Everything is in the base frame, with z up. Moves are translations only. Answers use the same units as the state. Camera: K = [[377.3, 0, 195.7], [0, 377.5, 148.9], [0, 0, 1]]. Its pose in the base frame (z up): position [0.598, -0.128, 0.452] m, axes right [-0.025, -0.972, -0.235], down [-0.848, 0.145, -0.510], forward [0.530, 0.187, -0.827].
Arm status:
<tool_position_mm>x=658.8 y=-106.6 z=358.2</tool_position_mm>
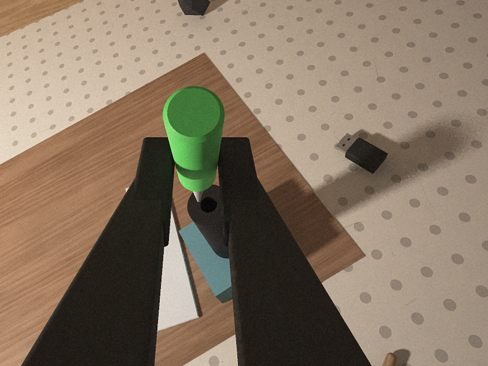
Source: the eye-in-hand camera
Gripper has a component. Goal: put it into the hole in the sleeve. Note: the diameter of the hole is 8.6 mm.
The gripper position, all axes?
x=658.8 y=-106.6 z=358.2
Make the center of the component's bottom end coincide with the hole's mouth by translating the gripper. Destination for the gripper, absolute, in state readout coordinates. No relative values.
x=661.4 y=-109.2 z=346.5
